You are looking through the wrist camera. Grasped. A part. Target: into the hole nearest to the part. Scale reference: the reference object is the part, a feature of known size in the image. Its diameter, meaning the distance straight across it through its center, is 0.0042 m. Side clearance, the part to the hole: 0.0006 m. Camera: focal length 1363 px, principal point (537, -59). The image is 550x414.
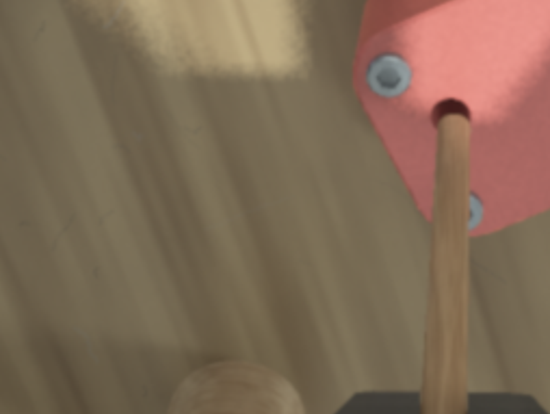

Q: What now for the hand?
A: It's lined up and straight, so push it straight in.
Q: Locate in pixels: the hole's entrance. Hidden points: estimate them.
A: (450, 116)
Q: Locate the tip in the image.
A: (453, 129)
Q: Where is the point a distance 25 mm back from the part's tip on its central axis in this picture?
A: (449, 238)
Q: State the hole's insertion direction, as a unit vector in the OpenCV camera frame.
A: [-0.04, -0.35, 0.94]
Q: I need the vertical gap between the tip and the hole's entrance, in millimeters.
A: 4
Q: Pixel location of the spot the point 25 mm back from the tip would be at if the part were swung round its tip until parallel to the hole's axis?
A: (449, 237)
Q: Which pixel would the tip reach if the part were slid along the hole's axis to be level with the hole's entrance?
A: (454, 114)
